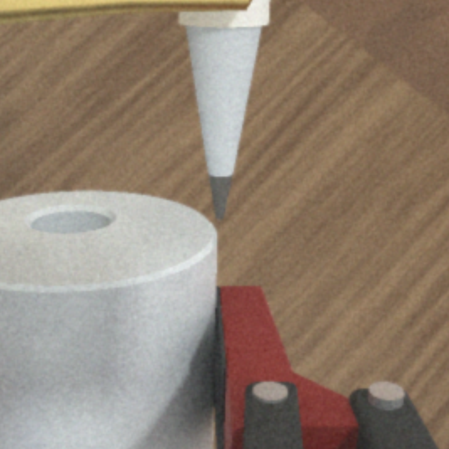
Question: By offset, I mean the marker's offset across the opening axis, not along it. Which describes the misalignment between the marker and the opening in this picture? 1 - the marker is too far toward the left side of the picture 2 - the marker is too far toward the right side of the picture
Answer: 2
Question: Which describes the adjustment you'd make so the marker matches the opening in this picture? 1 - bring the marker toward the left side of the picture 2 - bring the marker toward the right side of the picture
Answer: 1
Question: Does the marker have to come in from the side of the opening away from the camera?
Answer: No
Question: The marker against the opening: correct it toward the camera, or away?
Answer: away
